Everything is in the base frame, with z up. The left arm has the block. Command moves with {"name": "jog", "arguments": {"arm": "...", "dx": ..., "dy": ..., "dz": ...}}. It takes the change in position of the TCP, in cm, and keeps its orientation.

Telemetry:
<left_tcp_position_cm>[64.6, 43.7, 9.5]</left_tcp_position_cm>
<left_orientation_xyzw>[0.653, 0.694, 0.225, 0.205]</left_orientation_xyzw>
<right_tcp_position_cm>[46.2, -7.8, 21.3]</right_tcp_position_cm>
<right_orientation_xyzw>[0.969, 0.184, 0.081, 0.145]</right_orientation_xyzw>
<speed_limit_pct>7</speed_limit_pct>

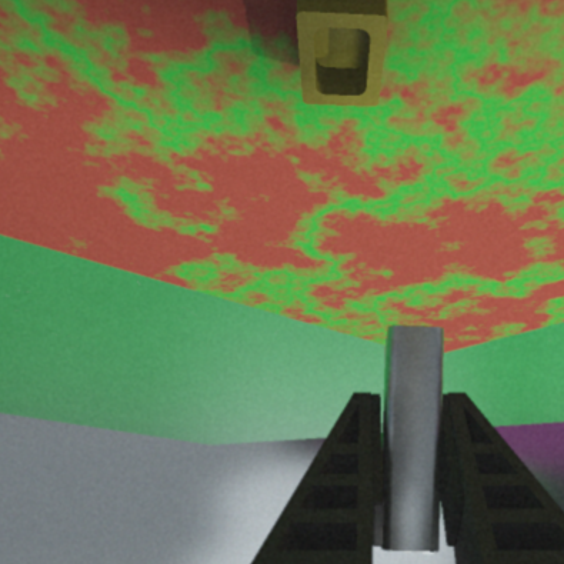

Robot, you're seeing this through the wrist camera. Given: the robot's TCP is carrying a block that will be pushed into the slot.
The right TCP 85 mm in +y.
{"name": "jog", "arguments": {"arm": "right", "dx": 0.0, "dy": 8.5, "dz": 0.0}}
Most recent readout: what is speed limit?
7%
